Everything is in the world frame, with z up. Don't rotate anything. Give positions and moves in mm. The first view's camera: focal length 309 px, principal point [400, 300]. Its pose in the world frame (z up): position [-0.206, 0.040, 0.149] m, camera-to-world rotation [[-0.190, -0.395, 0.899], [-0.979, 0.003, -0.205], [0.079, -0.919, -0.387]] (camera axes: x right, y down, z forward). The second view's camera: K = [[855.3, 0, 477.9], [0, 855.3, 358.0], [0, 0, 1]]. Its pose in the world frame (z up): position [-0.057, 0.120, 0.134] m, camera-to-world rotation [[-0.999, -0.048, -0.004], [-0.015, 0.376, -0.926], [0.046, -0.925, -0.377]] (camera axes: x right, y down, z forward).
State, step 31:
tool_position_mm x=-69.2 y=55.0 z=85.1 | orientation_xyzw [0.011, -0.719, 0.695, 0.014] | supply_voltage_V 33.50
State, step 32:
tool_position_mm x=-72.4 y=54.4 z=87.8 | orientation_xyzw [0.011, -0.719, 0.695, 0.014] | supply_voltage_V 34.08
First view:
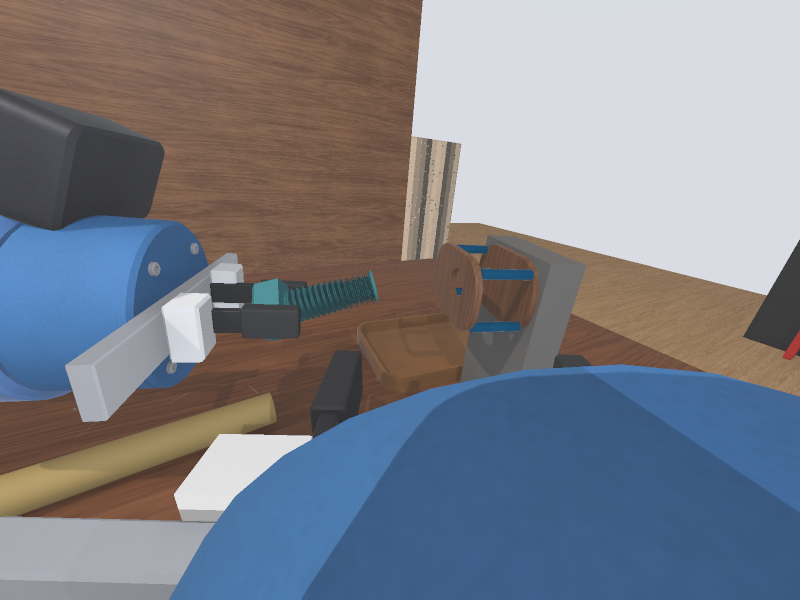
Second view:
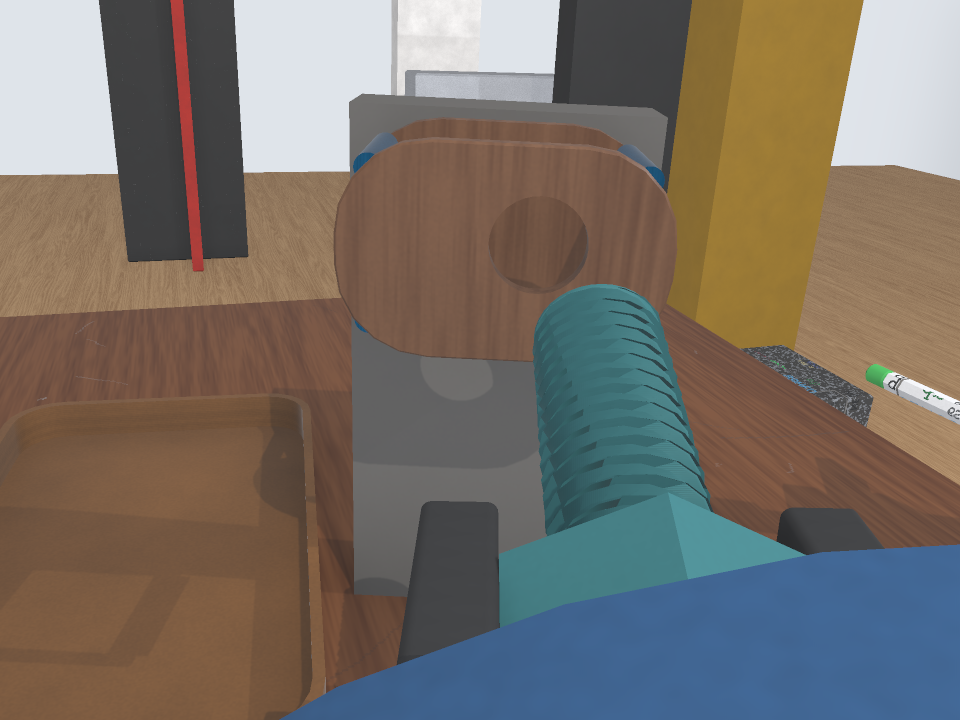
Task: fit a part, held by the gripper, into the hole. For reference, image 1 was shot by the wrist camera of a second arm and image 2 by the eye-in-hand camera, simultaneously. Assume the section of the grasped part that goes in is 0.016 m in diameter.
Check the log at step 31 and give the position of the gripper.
x=-69.2 y=55.0 z=85.1
